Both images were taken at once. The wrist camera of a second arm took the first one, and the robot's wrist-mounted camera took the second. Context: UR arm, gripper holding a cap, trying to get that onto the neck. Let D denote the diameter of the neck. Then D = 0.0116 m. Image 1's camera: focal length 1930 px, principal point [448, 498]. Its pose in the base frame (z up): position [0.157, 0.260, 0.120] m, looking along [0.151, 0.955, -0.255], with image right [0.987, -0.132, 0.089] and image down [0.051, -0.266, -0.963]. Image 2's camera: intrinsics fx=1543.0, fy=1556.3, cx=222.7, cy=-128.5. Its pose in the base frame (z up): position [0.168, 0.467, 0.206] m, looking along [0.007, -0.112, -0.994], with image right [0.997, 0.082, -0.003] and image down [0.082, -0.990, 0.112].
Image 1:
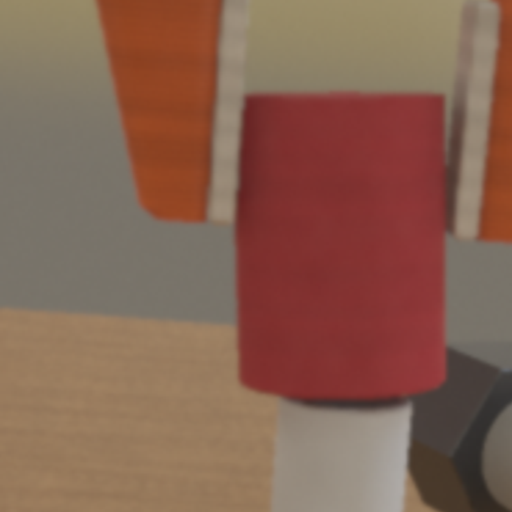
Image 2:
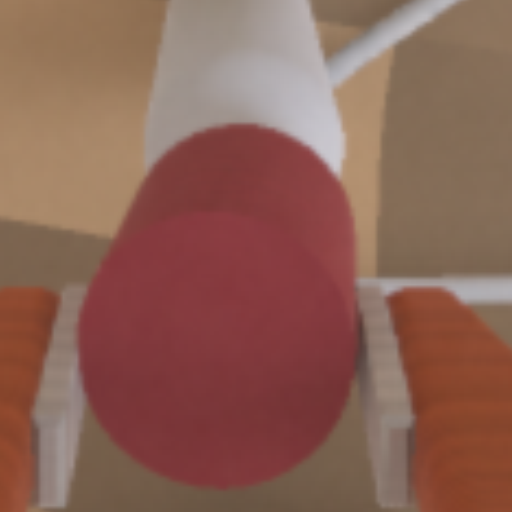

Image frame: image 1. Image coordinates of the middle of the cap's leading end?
[342, 381]
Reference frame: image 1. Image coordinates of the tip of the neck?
[345, 396]
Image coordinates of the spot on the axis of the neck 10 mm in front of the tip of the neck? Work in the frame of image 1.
[354, 283]
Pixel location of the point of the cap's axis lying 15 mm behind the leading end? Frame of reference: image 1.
[339, 209]
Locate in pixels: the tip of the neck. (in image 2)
[246, 232]
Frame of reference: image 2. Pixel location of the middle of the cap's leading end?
[242, 234]
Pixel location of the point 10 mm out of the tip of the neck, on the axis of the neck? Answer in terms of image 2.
[248, 278]
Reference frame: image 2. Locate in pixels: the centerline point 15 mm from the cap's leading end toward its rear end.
[226, 299]
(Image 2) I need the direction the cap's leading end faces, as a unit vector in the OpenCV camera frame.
[0.08, -0.07, 0.99]
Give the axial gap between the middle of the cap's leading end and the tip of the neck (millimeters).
1.3
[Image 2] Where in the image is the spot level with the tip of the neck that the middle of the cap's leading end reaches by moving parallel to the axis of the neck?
[242, 229]
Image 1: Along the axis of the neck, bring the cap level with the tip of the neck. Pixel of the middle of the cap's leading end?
[341, 395]
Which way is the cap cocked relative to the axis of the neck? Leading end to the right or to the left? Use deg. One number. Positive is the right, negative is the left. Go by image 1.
5
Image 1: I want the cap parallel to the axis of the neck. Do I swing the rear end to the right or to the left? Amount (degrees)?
5° right
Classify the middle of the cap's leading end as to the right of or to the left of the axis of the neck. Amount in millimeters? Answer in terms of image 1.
0.4 mm left
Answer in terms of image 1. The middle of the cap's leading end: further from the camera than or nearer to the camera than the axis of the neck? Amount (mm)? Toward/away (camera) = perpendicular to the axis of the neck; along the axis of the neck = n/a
0.2 mm further
